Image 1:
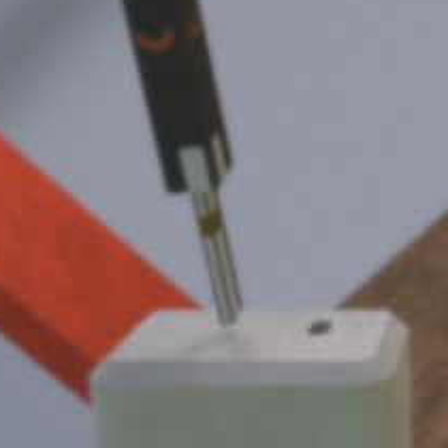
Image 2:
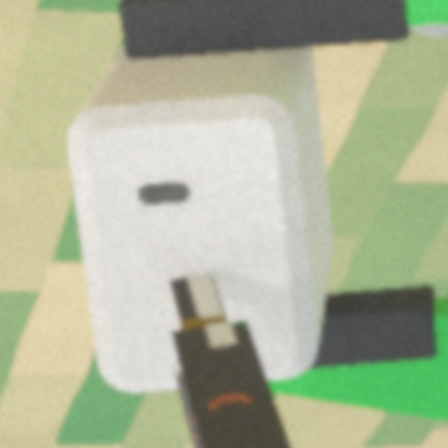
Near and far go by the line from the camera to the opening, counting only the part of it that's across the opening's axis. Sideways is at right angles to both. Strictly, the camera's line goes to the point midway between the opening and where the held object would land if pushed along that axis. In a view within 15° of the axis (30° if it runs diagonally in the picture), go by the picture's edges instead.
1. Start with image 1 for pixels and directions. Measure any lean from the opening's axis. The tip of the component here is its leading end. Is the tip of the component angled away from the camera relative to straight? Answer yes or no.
yes
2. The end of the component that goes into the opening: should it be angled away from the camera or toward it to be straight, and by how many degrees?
Toward the camera, 11.1°
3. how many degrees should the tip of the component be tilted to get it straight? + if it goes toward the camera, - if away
+11.1°
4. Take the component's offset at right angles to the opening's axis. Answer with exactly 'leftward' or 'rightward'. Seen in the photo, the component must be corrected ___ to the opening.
rightward
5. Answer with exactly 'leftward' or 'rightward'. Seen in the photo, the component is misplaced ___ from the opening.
leftward
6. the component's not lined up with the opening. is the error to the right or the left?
to the left
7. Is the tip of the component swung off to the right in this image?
Yes.
